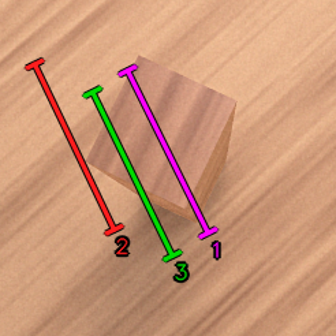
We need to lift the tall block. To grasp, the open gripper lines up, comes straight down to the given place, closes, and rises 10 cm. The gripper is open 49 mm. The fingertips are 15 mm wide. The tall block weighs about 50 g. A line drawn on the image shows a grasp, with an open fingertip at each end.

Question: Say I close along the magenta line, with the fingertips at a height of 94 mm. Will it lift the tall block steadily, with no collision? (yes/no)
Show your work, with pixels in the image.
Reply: Open fingertips: [127, 70] and [208, 233]
Way in: clear.
The fingers overlap it by 31 mm from their tips.
Width at the pads: 35 mm
Once gripped, the pads press on it head-on.
Weight: about 50 g
Center of mass: [175, 161], 1 mm horizontally from the middle of where it's gripped
The pads can hold that.
Answer: yes
